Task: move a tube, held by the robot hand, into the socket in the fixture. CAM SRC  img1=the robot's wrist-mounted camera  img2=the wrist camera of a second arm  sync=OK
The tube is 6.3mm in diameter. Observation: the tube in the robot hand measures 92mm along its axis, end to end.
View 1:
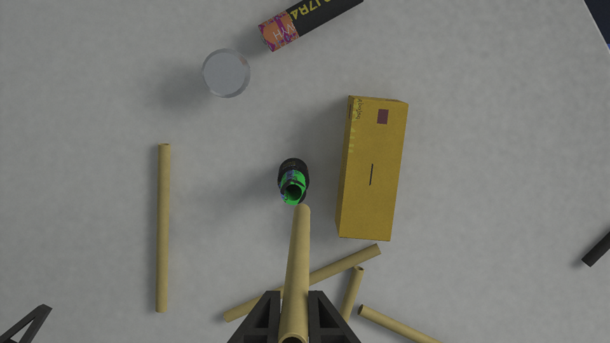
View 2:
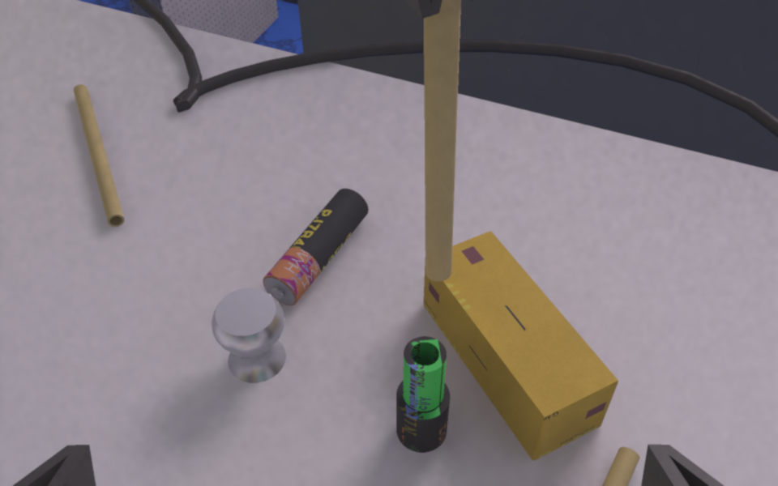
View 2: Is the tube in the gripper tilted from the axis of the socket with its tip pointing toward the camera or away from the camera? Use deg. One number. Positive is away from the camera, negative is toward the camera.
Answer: 1

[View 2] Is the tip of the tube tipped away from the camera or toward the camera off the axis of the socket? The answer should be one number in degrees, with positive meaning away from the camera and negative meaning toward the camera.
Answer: 1

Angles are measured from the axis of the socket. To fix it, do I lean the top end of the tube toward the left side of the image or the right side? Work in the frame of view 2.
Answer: Right side

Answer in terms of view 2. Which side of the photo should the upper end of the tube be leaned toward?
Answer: The right.

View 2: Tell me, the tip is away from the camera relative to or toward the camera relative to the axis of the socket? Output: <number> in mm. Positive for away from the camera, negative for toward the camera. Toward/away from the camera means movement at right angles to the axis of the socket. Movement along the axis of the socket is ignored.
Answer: 2.7
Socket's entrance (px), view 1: (293, 192)
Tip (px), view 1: (302, 211)
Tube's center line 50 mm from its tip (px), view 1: (298, 263)
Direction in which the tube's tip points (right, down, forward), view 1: [0.02, -0.20, 0.98]
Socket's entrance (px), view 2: (425, 353)
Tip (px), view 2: (438, 271)
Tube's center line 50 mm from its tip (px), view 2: (440, 104)
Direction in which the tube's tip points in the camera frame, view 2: [0.05, 0.66, 0.75]
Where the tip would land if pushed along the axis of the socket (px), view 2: (433, 346)
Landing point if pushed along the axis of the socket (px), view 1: (301, 190)
